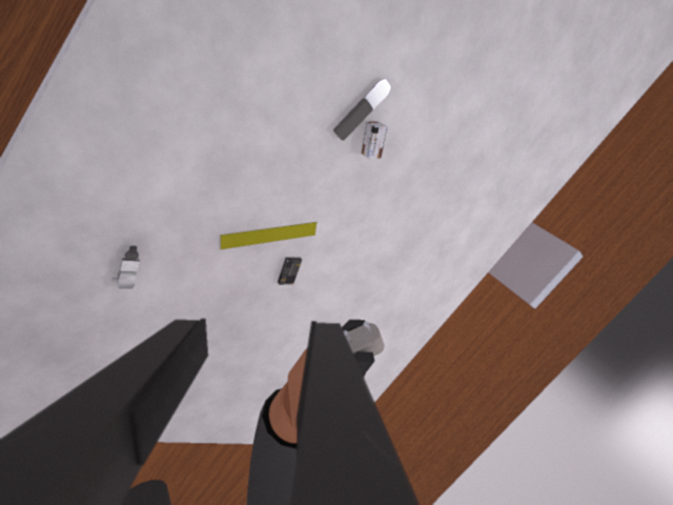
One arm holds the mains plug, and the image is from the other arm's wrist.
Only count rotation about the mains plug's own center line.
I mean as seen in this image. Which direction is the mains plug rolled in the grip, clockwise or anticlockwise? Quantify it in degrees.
Anticlockwise, 10 degrees
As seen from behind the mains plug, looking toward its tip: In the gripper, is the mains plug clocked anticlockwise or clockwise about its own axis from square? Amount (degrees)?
Clockwise, 10 degrees
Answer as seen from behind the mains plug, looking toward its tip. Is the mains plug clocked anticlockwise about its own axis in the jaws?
No
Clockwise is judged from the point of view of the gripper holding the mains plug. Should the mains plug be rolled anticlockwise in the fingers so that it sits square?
Yes
